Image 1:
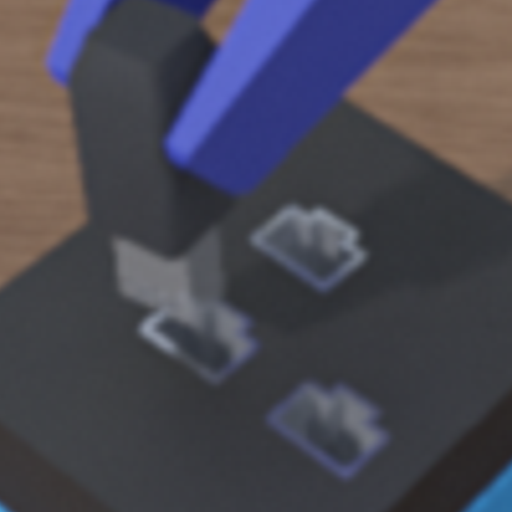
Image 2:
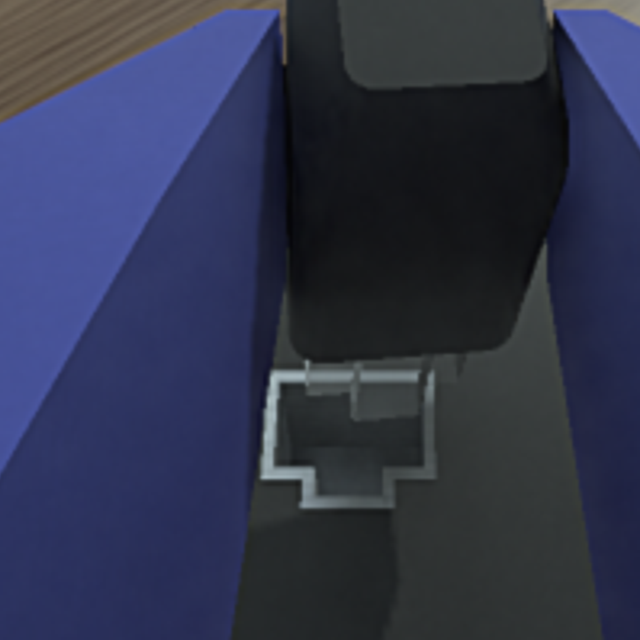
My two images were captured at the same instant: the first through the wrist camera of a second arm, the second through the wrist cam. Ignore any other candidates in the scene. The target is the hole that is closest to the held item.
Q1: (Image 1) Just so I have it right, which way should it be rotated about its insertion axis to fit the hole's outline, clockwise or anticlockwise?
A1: Clockwise
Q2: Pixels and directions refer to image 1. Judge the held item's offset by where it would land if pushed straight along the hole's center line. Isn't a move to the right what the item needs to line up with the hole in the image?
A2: Yes
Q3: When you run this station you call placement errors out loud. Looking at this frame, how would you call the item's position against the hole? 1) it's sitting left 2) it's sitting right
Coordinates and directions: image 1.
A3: 1
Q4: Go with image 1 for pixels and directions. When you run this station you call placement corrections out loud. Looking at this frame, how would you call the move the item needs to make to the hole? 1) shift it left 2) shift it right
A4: 2
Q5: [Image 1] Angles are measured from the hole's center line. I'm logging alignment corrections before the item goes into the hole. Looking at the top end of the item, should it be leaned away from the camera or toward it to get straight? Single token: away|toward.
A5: toward
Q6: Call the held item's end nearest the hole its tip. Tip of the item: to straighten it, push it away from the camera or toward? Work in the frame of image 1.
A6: Away
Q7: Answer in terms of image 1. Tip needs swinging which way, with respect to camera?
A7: Away from the camera.
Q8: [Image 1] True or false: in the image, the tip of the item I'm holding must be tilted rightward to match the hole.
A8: False
